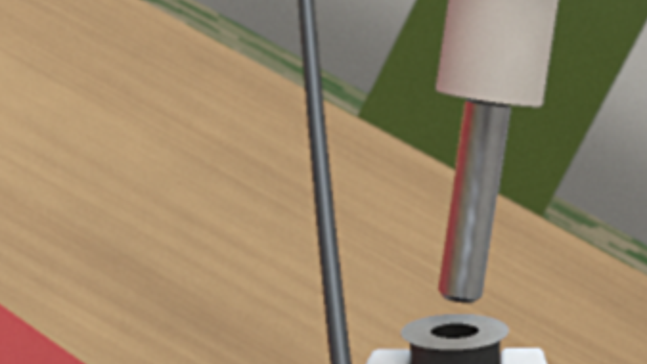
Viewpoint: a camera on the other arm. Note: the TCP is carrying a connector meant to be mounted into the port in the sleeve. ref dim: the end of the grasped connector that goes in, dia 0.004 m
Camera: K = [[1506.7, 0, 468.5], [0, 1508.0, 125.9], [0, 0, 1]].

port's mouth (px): [454, 331]
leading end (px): [458, 299]
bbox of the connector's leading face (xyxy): [443, 295, 474, 303]
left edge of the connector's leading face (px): [443, 297]
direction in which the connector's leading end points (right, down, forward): [-0.14, 0.99, 0.09]
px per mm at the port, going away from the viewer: 3.7
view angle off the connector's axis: 78 deg
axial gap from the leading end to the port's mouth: 2.5 mm
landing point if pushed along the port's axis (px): [459, 327]
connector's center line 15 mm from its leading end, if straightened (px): [455, 132]
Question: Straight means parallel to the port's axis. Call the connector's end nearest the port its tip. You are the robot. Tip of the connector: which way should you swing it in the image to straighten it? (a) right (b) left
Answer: a
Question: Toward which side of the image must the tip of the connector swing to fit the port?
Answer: Right
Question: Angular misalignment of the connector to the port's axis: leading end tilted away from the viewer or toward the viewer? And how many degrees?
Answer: 6 deg toward
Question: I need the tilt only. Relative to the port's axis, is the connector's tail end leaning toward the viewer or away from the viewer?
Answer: away
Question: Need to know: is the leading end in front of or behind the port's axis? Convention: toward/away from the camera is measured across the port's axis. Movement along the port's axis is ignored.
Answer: behind
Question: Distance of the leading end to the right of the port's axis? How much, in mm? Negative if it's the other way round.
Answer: 0.4
